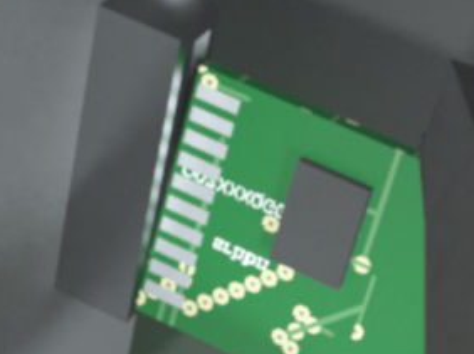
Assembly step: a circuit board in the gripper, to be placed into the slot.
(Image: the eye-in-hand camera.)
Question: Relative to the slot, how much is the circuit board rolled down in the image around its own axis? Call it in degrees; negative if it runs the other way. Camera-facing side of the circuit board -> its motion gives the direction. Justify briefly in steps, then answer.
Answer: Across its leading end, its midline runs from [138, 304] to [203, 61]
Matched to the slot, that would run from [148, 295] to [193, 69]
So it's rolled about 9° up in the image
Final answer: -9
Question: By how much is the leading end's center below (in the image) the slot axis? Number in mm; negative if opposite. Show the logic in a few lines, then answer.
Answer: Leading end at [170, 187], slot at [172, 171]
Gap along the axis ≈ 0.1 mm
Pushed straight in, it lands at [168, 186]
Its miss has a component of 15.8 px down in the image
Scale that way ≈ 12.62 px/mm
Offset = 15.8 / 12.62 = 1.3 mm
Final answer: +1.3
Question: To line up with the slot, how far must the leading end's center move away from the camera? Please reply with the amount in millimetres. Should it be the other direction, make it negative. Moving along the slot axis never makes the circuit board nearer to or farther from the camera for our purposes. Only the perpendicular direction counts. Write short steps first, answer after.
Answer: Leading end at [170, 187], slot at [172, 171]
Gap along the axis ≈ 0.1 mm
Pushed straight in, it lands at [168, 186]
Its miss has a component of 2.9 px away from the camera
Scale that way ≈ 3.97 px/mm
Offset = 2.9 / 3.97 = 0.7 mm
Final answer: -0.7
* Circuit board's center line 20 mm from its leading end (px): [396, 289]
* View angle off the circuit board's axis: 72°
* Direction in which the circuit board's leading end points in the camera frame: [-0.90, -0.39, 0.22]
